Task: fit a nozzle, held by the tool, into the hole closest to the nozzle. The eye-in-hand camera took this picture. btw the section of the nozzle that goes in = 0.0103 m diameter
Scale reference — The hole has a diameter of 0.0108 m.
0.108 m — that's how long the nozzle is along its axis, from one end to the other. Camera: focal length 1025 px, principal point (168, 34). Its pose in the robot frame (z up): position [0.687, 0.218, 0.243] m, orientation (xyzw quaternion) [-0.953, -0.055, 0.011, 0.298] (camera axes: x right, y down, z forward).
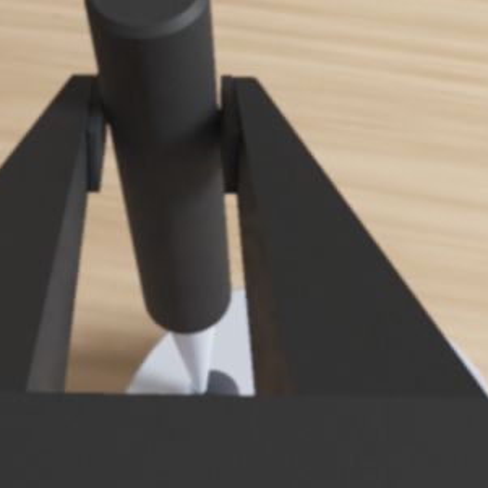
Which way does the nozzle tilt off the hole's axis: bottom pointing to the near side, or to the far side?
Near side

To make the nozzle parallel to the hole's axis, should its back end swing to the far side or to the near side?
Near side

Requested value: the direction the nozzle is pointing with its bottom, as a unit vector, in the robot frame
[0.11, -0.14, -0.98]

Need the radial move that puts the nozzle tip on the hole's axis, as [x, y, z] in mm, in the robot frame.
[2.7, -0.7, 0.0]

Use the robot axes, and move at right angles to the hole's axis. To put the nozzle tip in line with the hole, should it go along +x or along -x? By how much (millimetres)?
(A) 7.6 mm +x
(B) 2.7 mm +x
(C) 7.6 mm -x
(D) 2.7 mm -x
B

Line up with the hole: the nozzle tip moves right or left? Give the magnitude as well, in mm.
Right, 2.7 mm

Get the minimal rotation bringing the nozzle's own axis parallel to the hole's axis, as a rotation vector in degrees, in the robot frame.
[8, 6, 0]

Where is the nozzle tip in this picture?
(200, 387)

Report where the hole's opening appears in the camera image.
(213, 397)

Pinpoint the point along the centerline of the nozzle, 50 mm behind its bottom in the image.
(181, 249)

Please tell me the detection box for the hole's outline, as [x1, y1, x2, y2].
[185, 369, 240, 426]

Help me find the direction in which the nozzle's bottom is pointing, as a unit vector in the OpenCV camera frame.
[0.08, 0.69, 0.72]

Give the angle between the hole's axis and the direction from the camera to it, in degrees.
16 deg

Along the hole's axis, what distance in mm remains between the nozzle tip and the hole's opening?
3.0 mm

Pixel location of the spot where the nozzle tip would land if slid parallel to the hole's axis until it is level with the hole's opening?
(199, 392)

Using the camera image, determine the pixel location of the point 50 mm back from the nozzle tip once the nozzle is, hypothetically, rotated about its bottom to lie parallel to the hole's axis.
(212, 294)
